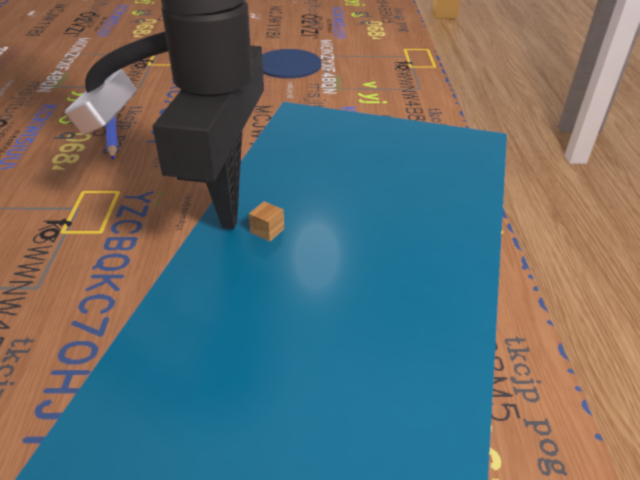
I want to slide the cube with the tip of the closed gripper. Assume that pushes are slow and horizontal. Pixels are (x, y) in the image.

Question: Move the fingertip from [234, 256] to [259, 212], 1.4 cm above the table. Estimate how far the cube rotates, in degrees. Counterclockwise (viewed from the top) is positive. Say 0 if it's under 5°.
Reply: -54
